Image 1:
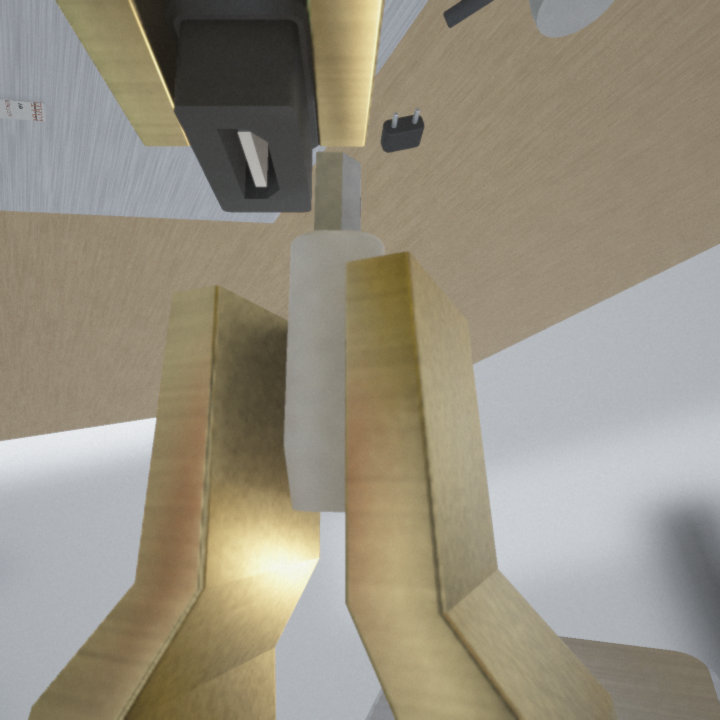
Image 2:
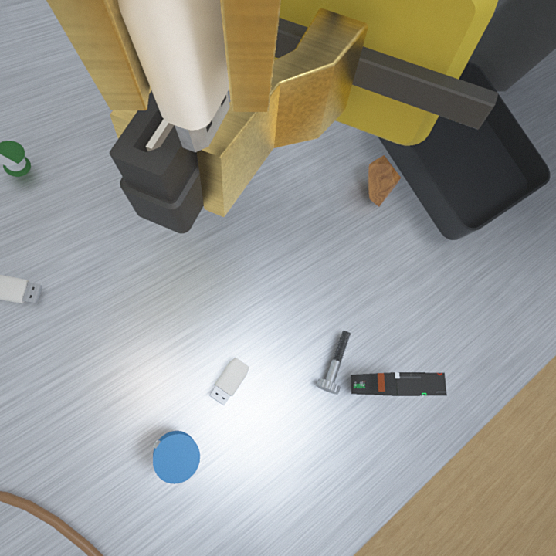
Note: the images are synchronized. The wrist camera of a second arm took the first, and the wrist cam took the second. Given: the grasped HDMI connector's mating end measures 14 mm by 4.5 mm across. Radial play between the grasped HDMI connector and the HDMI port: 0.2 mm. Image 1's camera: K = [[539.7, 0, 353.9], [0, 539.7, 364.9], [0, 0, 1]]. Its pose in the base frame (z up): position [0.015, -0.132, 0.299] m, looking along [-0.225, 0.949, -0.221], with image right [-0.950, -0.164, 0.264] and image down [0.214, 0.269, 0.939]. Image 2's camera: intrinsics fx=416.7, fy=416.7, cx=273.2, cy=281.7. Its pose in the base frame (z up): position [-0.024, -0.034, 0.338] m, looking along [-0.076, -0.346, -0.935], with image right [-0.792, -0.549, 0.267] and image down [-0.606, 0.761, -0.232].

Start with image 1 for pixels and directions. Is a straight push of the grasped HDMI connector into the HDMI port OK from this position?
No. Swing the grasped HDMI connector's tail end 2 degrees to the near side, pivoting on its tip. Shift the grasped HDMI connector 10.2 mm left and 3.2 mm to the far side. Then slide it straight in.
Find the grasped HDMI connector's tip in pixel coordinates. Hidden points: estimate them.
[341, 184]
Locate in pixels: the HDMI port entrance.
[253, 167]
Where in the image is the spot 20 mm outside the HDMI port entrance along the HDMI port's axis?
[246, 331]
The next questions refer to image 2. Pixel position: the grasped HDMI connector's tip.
[209, 123]
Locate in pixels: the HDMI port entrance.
[161, 124]
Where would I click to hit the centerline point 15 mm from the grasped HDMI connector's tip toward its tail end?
[194, 63]
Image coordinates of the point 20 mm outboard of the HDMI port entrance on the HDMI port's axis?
[131, 38]
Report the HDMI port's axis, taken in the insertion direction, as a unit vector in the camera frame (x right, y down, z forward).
[-0.02, 0.33, 0.95]
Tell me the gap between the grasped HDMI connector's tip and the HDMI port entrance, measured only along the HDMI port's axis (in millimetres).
3.3
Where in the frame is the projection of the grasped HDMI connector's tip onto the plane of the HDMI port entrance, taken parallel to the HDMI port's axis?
[211, 134]
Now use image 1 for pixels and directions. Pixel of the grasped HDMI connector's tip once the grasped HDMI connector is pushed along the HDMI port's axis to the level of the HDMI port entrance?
[341, 158]
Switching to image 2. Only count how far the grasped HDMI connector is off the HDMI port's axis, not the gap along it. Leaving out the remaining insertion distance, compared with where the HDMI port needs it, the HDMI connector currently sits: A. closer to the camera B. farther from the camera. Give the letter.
A
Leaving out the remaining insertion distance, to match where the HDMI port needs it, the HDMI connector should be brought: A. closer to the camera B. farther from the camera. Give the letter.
B
